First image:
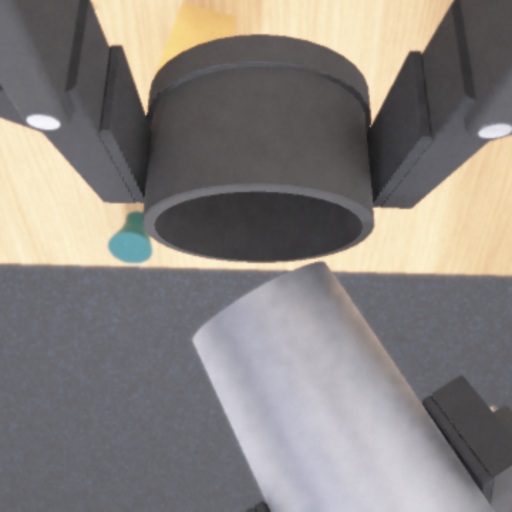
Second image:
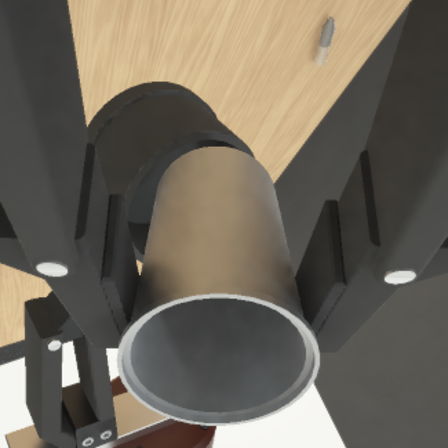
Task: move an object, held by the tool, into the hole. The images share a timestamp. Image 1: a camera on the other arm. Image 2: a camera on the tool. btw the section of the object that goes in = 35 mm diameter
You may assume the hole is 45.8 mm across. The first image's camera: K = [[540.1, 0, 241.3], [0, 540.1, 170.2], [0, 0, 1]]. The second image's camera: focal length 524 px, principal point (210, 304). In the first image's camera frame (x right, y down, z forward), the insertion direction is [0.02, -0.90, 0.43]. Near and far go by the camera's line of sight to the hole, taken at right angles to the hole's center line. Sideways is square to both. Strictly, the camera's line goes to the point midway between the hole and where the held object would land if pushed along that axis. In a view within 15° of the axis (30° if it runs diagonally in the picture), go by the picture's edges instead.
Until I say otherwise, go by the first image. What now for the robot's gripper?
Tilt the object's rear end 30 degrees left, pivoting on its tip. Move the object 10.3 mm to the near side. Then push it straight in.
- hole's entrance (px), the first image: (257, 232)
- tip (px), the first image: (261, 302)
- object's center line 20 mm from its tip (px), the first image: (307, 384)
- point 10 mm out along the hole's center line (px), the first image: (257, 276)
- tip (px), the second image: (215, 201)
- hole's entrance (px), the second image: (193, 206)
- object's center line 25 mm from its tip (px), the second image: (216, 254)
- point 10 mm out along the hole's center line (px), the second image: (208, 223)
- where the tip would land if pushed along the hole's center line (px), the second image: (194, 178)
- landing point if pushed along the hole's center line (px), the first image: (261, 246)
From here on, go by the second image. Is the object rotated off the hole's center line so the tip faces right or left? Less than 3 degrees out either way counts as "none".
right
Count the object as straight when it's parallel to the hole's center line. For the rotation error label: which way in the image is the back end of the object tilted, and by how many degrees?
Left, 22°
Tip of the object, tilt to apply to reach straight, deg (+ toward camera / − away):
21°
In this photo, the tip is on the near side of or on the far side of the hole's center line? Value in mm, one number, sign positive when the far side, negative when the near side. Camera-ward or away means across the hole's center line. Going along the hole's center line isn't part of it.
-8.4
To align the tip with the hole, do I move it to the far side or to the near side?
far side
